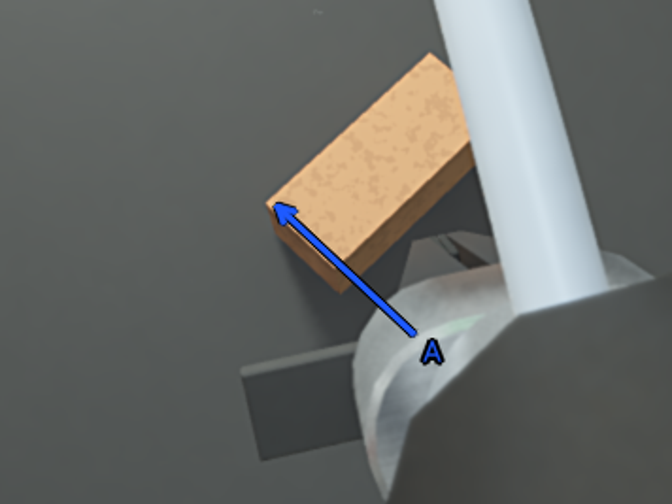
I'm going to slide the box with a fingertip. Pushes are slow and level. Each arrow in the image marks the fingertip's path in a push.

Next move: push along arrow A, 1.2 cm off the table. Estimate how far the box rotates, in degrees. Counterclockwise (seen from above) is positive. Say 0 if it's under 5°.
-42
